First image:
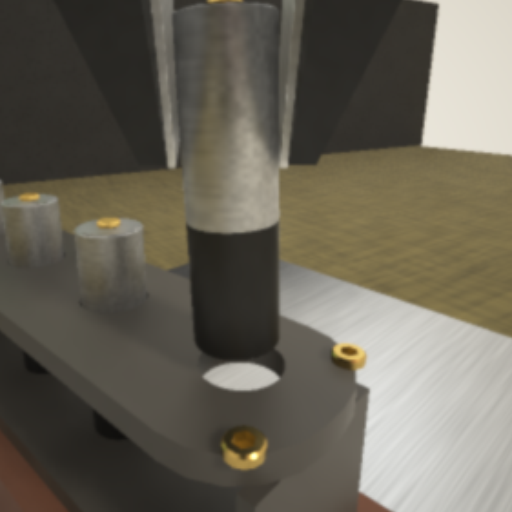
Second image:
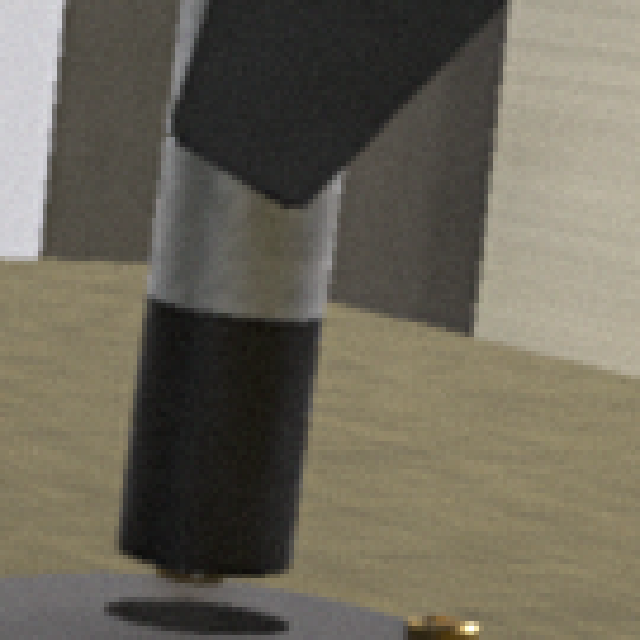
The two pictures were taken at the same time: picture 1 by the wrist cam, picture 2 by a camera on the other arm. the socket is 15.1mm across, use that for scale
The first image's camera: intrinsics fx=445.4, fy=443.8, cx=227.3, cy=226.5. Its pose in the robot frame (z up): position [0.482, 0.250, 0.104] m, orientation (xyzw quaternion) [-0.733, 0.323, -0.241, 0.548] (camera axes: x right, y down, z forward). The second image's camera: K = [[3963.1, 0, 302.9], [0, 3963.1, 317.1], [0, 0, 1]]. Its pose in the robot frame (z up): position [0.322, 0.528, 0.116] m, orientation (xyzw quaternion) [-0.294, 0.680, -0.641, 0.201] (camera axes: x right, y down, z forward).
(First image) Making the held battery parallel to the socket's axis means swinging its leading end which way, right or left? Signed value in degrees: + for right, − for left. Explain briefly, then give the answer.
Leading end at (236, 337)
30 mm back along its center line: (230, 159)
If it were straight, that would be at (237, 158)
The difference has a component of 7.6 px left
At about 6.76 px/mm, that's 7.6 / 6.76 = 1.1 mm
Its top leans asin(1.1 / 30) = 2° that way, so its leading end points right
Answer: -2
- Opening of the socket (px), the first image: (241, 362)
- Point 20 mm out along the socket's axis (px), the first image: (242, 252)
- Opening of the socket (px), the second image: (196, 617)
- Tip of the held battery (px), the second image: (202, 559)
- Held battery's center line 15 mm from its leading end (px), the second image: (226, 376)
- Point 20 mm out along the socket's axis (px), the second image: (221, 371)
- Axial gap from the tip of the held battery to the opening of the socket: 4.8 mm
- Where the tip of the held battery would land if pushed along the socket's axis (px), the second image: (196, 618)
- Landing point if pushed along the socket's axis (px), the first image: (236, 362)
